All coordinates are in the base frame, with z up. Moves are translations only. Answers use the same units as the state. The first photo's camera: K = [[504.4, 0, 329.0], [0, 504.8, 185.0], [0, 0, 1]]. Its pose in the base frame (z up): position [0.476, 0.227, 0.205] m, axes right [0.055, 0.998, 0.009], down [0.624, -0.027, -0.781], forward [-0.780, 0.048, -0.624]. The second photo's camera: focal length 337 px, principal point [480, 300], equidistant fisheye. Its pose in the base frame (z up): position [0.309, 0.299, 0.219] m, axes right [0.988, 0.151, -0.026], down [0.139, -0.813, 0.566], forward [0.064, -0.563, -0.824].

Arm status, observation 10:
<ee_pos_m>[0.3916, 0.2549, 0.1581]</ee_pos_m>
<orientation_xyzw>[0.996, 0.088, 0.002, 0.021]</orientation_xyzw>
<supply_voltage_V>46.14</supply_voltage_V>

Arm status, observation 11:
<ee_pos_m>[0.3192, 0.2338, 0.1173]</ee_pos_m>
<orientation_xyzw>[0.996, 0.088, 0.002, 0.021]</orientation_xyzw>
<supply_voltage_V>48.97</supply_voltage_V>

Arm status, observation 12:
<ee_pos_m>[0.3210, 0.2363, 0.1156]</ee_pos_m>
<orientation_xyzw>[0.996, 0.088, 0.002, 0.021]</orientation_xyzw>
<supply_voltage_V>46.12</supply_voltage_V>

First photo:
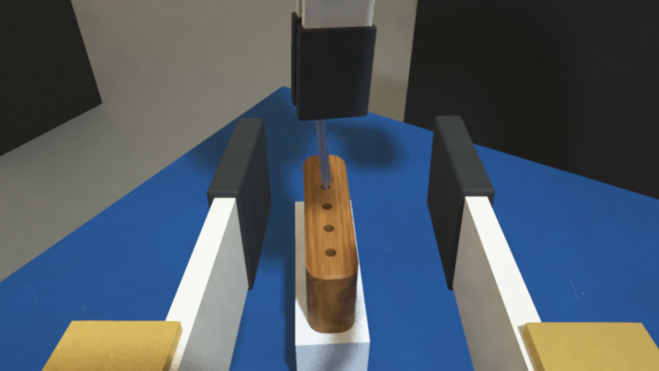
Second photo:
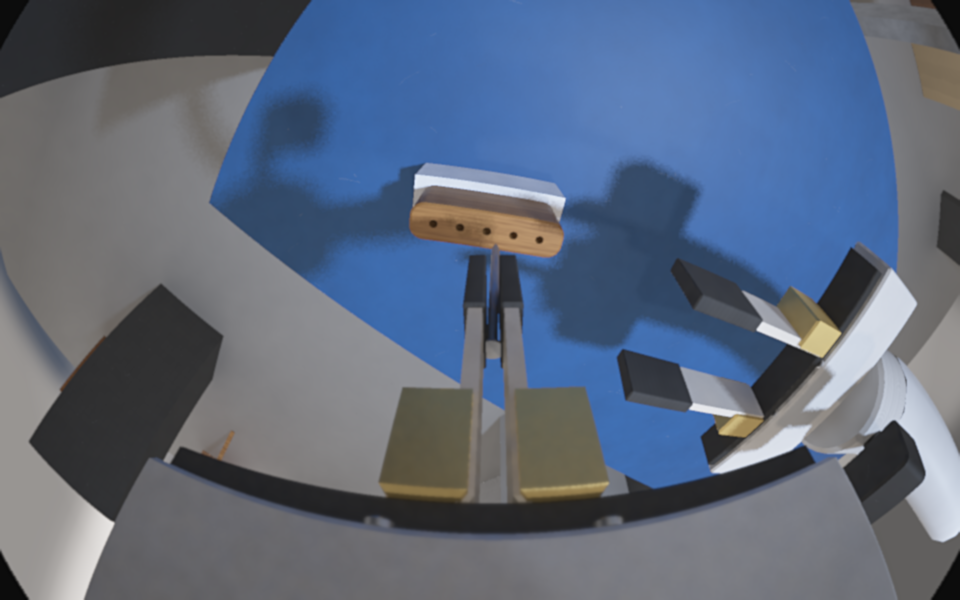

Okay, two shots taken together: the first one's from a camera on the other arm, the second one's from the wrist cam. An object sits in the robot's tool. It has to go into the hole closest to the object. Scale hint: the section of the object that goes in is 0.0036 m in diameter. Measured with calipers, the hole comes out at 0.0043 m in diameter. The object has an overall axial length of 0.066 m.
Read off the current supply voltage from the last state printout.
46.12 V
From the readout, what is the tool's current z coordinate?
0.1156
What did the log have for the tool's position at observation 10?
[0.3916, 0.2549, 0.1581]
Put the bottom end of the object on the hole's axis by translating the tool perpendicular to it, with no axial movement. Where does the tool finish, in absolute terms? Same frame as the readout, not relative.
[0.3167, 0.2367, 0.1156]
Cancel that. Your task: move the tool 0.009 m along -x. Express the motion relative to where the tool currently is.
[-0.0090, 0.0000, 0.0000]
